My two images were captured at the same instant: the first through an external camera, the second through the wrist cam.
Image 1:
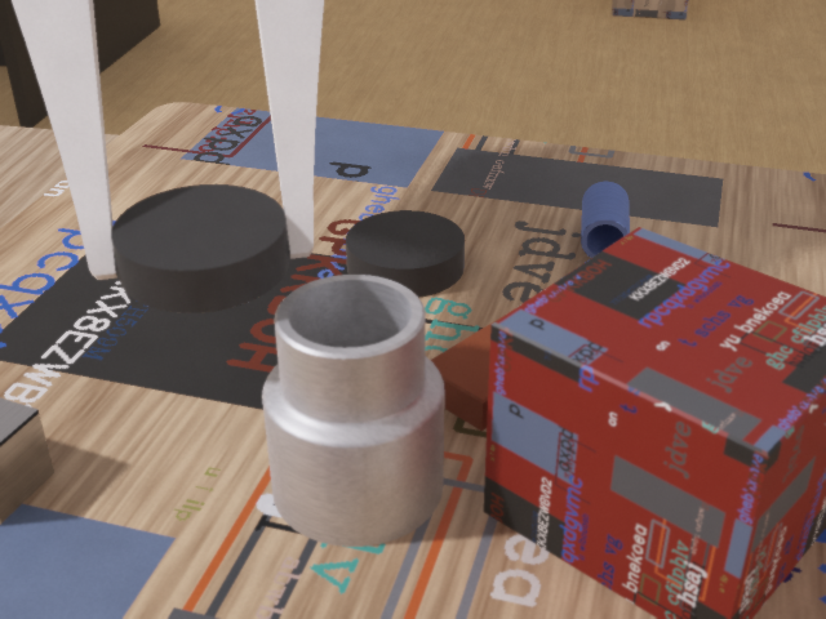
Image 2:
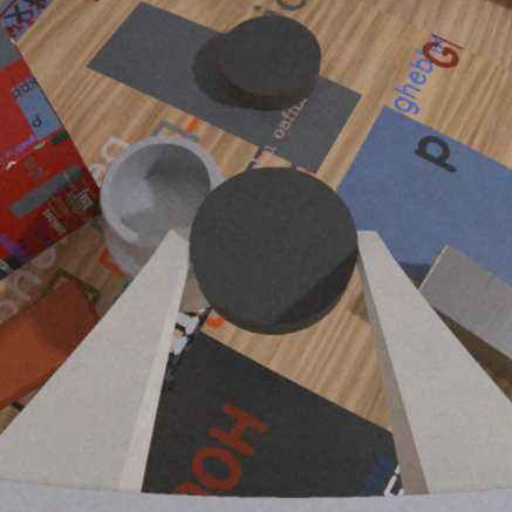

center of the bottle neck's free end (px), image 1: (350, 312)
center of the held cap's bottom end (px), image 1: (205, 266)
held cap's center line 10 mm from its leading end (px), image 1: (200, 229)
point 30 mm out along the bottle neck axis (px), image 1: (344, 194)
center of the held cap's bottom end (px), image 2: (273, 258)
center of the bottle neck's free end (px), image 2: (159, 188)
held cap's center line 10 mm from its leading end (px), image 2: (273, 243)
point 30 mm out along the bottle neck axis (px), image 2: (138, 132)
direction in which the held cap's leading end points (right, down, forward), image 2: [-0.03, 0.35, 0.94]
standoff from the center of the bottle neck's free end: 4 mm
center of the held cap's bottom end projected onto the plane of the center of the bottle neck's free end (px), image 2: (273, 263)
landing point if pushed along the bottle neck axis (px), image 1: (207, 280)
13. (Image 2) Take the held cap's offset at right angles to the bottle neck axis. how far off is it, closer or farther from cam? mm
closer, 28 mm
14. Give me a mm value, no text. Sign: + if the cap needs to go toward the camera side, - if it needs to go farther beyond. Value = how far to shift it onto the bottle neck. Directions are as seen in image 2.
-28
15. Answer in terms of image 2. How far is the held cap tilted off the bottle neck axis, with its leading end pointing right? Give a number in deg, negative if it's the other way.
-1
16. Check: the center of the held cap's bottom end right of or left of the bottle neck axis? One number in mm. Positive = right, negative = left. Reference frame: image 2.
25
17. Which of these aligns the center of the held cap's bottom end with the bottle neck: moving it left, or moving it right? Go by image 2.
left
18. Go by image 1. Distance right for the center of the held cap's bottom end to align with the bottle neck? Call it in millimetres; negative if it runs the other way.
32
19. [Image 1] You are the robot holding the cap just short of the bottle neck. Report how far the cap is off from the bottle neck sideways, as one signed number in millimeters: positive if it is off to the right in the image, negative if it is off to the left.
-32 mm
